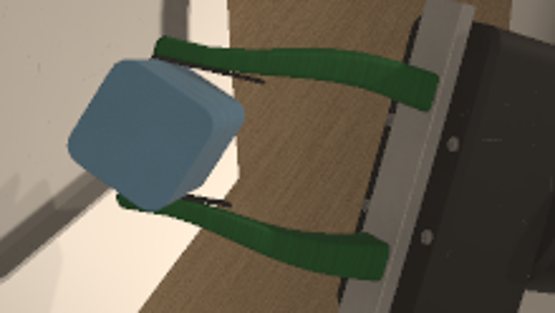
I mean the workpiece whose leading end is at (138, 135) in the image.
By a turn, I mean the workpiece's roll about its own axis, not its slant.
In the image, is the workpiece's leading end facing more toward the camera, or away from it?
Toward
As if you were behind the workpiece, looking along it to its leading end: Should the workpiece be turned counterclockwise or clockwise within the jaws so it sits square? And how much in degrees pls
18° clockwise
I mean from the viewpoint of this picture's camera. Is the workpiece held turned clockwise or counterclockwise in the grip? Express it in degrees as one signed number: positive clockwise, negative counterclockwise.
+18
